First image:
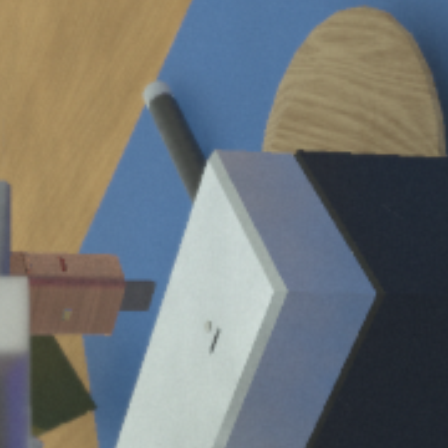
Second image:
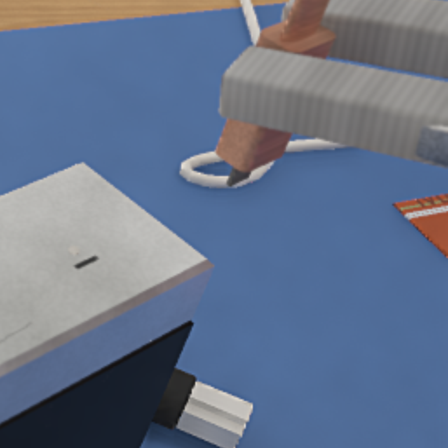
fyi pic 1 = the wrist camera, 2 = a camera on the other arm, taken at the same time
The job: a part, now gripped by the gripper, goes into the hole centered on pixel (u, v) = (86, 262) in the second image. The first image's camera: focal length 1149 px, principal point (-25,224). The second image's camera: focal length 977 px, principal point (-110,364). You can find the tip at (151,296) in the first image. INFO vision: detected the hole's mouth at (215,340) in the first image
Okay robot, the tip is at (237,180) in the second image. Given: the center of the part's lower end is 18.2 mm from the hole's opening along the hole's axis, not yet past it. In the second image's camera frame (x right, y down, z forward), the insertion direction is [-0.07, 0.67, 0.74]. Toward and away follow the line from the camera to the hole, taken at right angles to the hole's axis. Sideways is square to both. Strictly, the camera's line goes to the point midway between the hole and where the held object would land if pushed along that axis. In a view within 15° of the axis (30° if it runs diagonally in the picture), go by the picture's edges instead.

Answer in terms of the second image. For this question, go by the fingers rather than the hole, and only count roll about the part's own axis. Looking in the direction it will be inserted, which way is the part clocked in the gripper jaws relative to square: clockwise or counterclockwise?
Clockwise
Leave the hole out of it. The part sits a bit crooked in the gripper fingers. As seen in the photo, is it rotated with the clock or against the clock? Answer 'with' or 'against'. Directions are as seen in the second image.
with
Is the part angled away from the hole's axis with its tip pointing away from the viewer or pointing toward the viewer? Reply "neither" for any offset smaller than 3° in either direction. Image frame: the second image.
neither
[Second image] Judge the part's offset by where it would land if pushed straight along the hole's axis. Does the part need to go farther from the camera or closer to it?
Closer to the camera, by 10 mm.
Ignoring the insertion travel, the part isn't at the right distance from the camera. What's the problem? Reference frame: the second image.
It's too far from the camera.
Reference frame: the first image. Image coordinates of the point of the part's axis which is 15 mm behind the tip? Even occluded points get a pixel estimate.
(48,293)
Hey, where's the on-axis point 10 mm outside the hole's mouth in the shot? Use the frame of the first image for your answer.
(155,339)
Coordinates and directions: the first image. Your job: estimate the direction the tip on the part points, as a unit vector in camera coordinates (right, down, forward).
[0.98, 0.03, 0.19]
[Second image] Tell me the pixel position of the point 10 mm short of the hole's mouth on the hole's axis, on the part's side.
(99,218)
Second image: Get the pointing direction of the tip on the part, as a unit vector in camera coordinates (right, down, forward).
[-0.07, 0.67, 0.74]
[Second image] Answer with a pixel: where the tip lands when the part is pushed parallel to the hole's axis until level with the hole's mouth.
(203,262)
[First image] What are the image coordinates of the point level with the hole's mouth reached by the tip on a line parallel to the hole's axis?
(271,299)
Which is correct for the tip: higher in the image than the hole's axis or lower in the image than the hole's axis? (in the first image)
Higher
